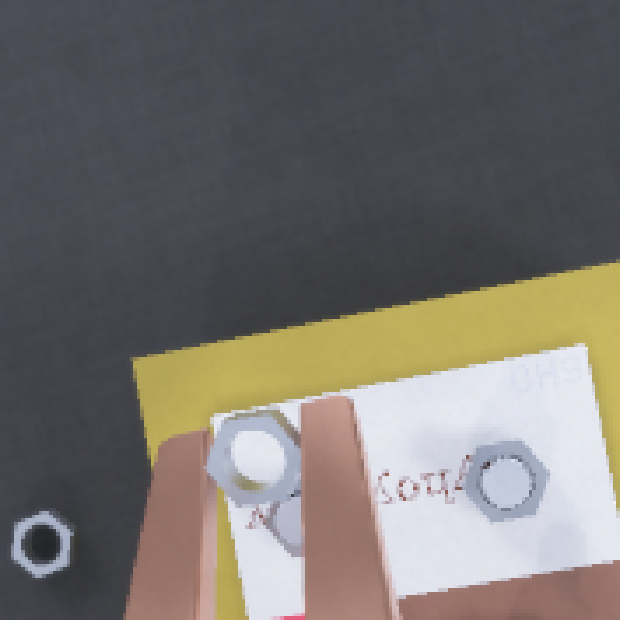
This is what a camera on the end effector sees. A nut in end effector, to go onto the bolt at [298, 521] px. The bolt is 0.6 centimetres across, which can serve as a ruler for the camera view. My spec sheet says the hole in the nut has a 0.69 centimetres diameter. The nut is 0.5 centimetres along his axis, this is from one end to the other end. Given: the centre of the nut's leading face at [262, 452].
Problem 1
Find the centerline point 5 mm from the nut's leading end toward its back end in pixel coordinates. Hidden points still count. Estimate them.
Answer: [253, 461]

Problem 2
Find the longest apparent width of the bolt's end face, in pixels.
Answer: 48

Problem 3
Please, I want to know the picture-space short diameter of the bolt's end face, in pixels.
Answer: 47

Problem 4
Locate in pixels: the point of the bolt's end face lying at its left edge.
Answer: [274, 521]

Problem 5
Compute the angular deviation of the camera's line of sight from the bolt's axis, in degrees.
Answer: 8

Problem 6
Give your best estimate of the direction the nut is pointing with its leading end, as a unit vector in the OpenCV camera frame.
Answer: [0.18, -0.17, 0.97]

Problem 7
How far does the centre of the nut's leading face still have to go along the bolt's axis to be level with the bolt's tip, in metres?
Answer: Hard to tell when looking along the axis: about 0.009 to 0.027 m. A side view would help.

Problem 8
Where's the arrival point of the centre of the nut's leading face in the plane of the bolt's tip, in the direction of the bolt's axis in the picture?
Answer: [279, 450]

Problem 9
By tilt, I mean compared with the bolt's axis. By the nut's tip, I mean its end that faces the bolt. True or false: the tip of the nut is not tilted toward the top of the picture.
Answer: False

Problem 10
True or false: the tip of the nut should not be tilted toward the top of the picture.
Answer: True

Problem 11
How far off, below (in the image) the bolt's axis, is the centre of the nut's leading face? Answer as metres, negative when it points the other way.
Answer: -0.009

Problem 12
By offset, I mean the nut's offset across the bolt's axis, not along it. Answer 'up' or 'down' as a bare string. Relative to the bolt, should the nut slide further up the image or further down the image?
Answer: down

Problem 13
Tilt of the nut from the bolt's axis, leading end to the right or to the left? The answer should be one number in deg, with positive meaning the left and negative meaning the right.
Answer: -2
